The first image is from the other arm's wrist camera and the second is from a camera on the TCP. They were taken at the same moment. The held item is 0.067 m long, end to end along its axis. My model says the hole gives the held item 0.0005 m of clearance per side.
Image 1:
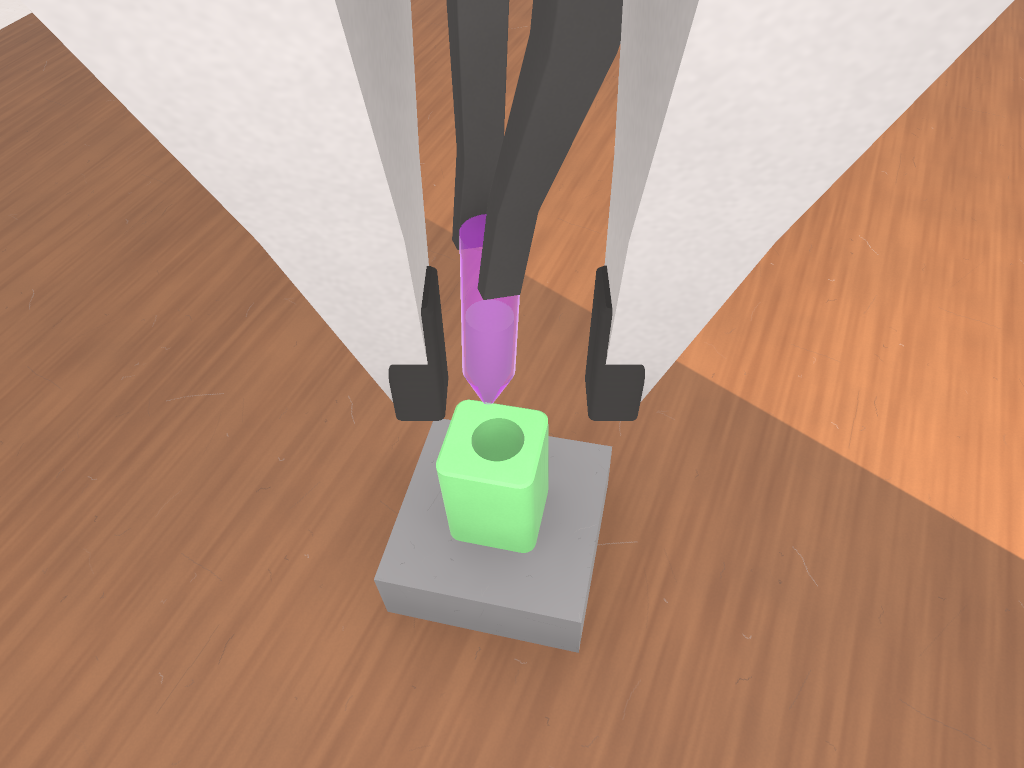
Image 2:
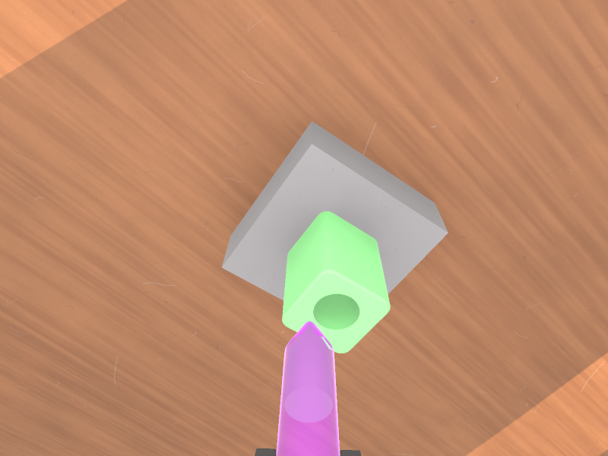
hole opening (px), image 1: x=497, y=439
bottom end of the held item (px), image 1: x=488, y=399
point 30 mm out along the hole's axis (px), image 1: x=492, y=380
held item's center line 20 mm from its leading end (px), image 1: x=489, y=358
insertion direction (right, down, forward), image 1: [0.04, 0.63, 0.77]
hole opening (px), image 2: x=336, y=312
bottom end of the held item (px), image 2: x=309, y=326
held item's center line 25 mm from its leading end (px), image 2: x=309, y=374
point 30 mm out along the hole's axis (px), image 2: x=340, y=372
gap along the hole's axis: 9 mm
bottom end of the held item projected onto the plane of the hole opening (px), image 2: x=309, y=310
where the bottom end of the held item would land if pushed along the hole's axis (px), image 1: x=489, y=416
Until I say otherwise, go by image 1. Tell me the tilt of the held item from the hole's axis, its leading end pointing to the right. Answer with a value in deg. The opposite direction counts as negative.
-4.5
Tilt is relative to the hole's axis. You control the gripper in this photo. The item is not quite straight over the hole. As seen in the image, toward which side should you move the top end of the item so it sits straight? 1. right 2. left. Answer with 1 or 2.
2
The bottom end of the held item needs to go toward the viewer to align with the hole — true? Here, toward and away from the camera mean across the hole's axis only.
yes
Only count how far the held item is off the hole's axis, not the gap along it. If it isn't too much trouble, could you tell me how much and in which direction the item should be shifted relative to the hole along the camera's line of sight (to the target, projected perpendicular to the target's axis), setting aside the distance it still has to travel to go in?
10 mm toward the camera
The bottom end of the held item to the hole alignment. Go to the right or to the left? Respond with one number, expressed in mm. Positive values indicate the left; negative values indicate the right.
-2
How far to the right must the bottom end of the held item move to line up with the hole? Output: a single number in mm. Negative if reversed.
+2
